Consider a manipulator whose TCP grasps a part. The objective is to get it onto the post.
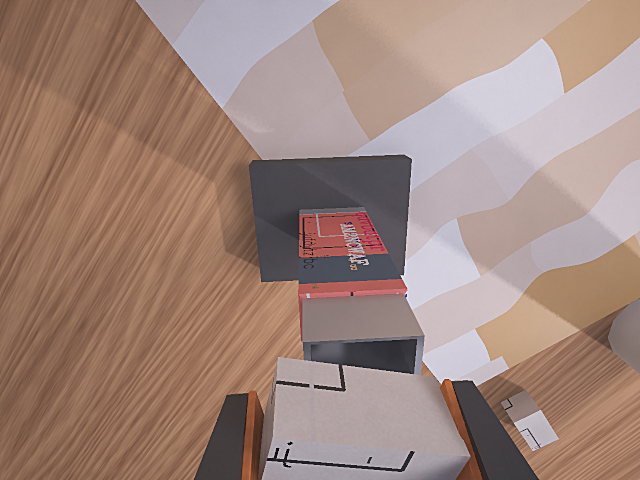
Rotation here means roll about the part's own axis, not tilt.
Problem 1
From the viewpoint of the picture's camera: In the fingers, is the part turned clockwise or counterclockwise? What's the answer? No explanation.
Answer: Clockwise
